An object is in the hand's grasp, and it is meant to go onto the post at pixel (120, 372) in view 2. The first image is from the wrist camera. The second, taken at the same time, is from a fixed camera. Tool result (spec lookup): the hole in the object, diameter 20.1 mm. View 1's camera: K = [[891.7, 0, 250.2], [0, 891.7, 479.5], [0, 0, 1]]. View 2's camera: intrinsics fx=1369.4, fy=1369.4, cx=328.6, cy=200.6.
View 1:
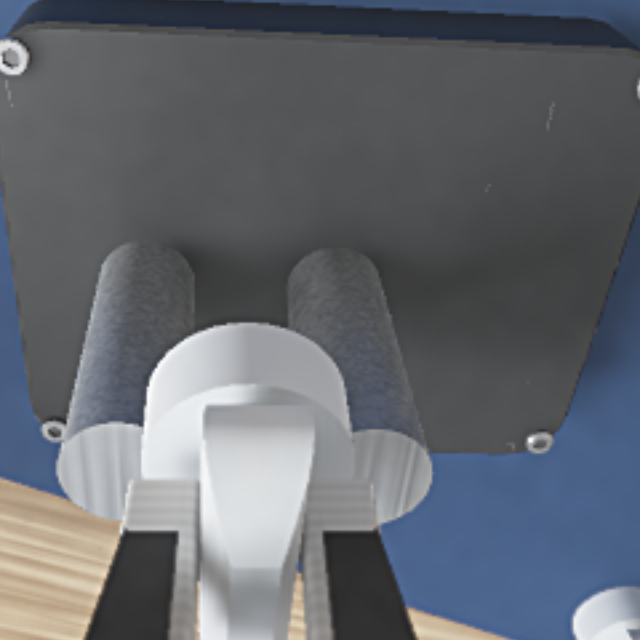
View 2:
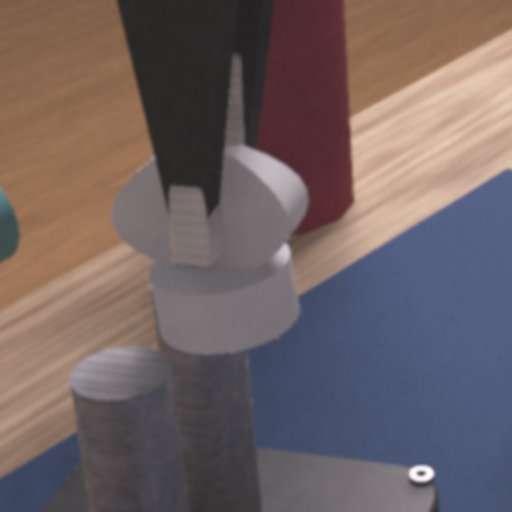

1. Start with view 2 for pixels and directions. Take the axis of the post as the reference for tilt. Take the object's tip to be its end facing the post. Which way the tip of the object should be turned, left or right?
It should be turned to the left.

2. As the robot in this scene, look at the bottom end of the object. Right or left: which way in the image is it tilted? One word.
right

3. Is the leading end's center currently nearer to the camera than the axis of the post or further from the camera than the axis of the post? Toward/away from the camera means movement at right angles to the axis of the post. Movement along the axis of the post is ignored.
further

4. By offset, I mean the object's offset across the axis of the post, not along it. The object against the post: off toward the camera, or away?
away
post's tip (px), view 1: (369, 479)
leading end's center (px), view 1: (246, 403)
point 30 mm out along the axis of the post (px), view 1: (397, 626)
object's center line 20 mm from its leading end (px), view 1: (249, 505)
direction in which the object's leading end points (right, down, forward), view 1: [-0.02, -0.71, 0.71]
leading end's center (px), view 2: (230, 320)
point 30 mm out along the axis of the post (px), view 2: (101, 233)
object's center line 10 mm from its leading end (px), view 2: (222, 276)
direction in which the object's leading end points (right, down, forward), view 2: [0.14, 0.91, 0.38]
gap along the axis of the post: 2.2 mm
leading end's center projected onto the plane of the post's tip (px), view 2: (231, 329)
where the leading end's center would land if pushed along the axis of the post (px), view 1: (246, 395)
